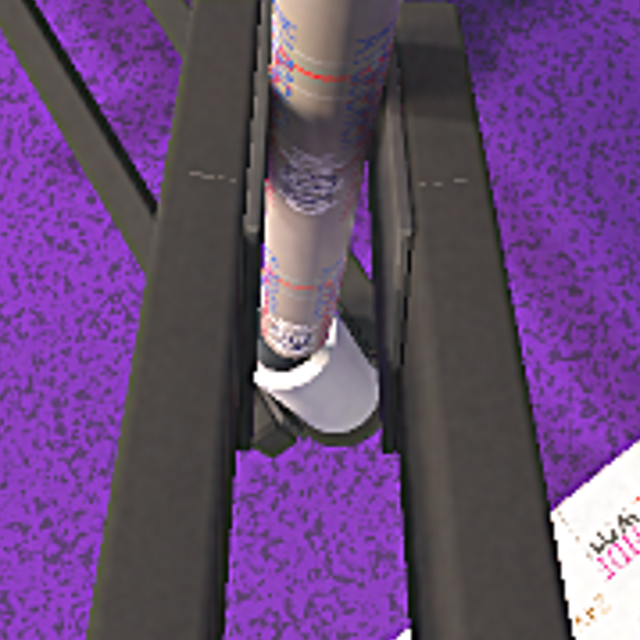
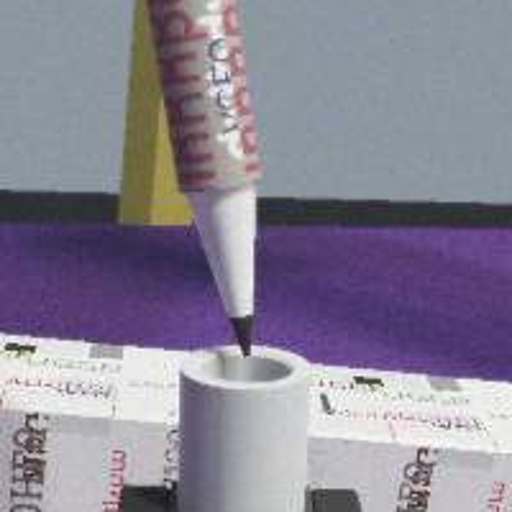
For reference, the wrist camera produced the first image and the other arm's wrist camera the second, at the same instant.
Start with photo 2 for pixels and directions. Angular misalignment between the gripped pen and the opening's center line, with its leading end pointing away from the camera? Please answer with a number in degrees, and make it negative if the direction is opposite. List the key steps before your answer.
If it were straight, the gripped pen would be seen about 71° from end-on
It's seen about 77° from end-on
Its tail end leans 77 - 71 = 6° farther from the camera, so its leading end points closer to the camera
=> -6
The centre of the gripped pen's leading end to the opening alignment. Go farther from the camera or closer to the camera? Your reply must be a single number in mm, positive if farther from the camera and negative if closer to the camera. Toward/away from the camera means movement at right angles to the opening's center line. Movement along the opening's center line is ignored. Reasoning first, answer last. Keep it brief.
Photo 2: leading end at (246, 355), opening at (246, 366)
Photo 1: leading end at (293, 352), opening at (283, 334)
Let g be the gap along the axis, d the offset away from photo 2's camera, and s the offset to the right in photo 2
s ≈ 0.0 mm
In photo 2 it looks 1.0 mm out along the axis: 0.94 g + 0.33 d = 1.0
In photo 1 it looks -2.3 mm out along the axis: 0.27 g - 0.93 d + 0.24 s = -2.3
Solving: g = 0.2 mm, d = 2.5 mm
=> -2.5
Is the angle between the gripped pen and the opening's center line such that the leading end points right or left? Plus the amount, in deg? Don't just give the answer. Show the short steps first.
Leading end at (246, 355)
30 mm back along its center line: (195, 31)
If it were straight, that would be at (258, 28)
The difference has a component of 64.2 px left
At about 11.37 px/mm, that's 64.2 / 11.37 = 5.6 mm
Its tail end leans asin(5.6 / 30) = 11° that way, so its leading end points right
=> 11° right
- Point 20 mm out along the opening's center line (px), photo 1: (247, 299)
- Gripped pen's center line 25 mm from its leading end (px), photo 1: (299, 305)
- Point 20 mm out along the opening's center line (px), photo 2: (253, 152)
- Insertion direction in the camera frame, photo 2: [-0.05, 0.92, 0.38]
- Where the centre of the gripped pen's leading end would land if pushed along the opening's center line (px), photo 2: (246, 357)
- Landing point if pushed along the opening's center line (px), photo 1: (293, 352)
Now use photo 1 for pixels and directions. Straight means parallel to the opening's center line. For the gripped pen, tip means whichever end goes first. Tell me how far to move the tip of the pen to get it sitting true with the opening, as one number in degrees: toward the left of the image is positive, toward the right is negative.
-12°
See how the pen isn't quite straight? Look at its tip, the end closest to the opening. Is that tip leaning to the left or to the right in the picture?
Left
